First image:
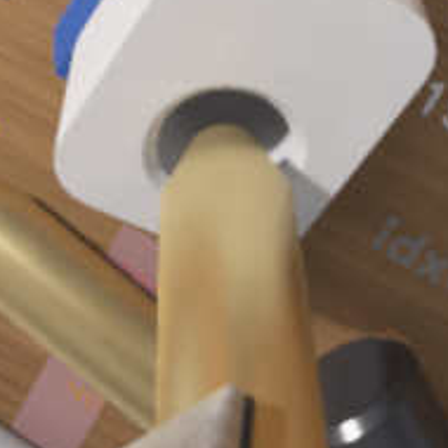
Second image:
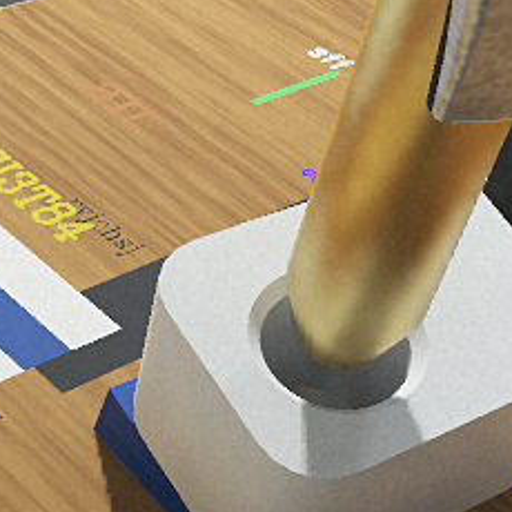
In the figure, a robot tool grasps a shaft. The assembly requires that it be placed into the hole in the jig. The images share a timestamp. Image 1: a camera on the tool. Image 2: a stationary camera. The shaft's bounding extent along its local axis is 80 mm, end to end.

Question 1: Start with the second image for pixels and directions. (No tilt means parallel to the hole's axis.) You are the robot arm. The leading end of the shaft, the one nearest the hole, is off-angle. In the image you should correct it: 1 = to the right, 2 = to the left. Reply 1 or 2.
1
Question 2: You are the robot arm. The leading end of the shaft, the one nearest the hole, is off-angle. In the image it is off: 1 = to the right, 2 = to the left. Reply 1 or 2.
2
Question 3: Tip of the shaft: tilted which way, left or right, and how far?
1.5° to the left
